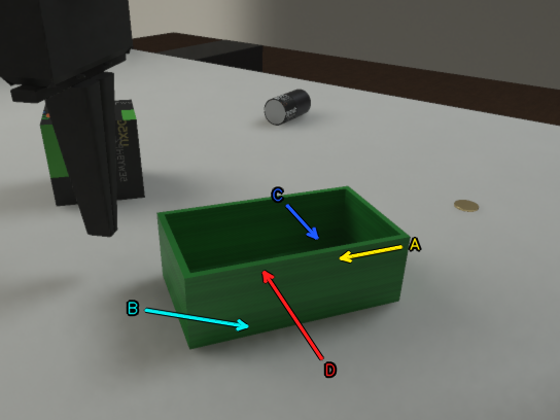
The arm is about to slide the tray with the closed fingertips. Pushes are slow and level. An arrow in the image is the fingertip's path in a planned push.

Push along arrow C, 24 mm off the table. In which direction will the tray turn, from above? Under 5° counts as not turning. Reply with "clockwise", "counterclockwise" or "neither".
clockwise
